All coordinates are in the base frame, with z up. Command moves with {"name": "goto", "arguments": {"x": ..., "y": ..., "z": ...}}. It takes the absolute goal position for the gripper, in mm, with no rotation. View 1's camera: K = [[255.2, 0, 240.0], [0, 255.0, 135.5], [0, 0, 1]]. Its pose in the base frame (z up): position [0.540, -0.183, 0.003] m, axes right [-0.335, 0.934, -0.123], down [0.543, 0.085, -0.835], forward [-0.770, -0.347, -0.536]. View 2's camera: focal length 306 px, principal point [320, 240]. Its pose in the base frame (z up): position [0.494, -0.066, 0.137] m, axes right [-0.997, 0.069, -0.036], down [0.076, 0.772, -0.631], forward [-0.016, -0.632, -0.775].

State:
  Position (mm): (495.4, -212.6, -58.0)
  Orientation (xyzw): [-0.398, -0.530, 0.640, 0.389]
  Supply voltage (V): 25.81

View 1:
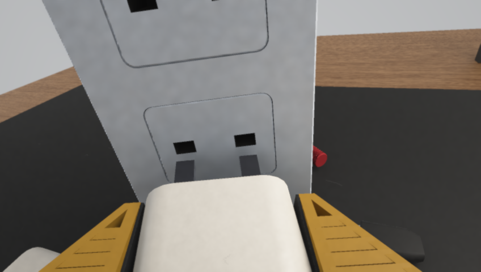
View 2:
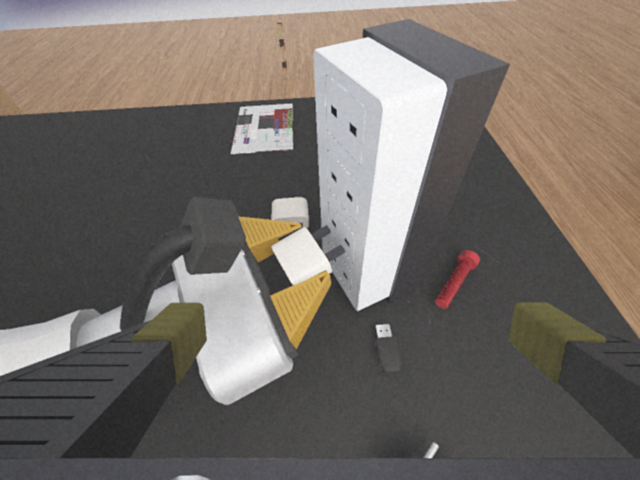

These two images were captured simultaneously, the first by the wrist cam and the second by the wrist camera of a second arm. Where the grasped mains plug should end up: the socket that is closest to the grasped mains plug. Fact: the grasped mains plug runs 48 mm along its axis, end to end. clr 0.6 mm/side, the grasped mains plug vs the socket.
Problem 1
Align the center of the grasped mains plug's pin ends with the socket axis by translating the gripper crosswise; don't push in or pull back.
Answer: {"name": "goto", "arguments": {"x": 495.5, "y": -212.8, "z": -53.3}}
